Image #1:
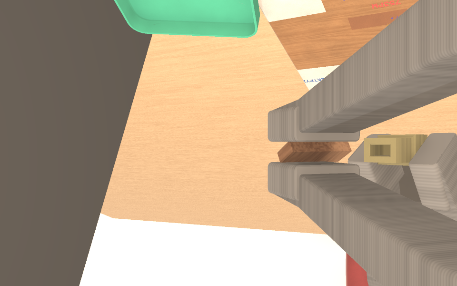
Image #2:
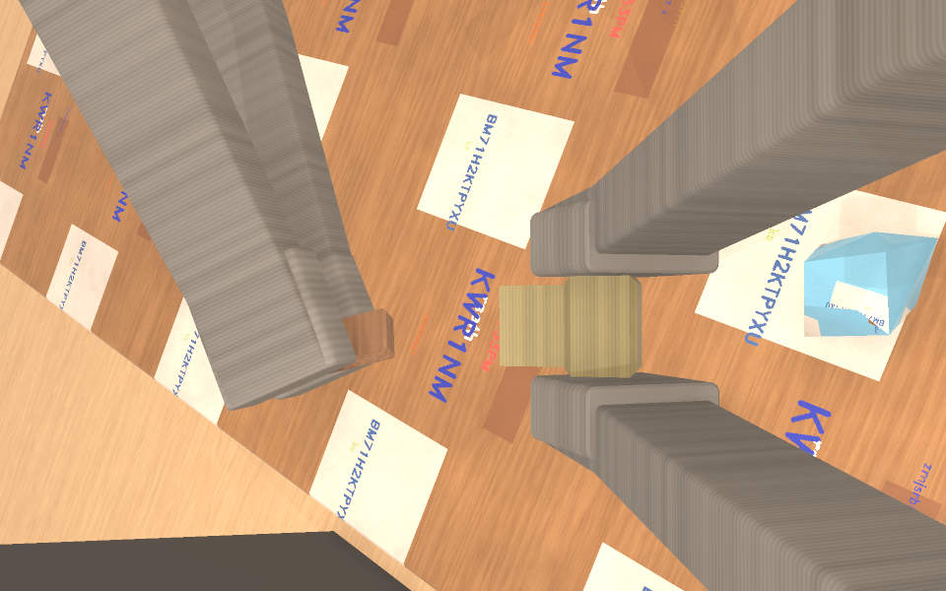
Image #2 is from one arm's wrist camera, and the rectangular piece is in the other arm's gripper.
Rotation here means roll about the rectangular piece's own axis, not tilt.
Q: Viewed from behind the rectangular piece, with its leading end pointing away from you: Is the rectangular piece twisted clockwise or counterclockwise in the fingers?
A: counterclockwise
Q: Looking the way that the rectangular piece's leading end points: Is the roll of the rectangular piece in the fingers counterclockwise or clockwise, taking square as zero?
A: counterclockwise
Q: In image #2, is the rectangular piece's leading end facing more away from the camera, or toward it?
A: toward
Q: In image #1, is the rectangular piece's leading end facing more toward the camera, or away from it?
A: away
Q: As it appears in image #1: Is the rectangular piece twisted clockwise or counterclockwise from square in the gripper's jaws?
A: counterclockwise
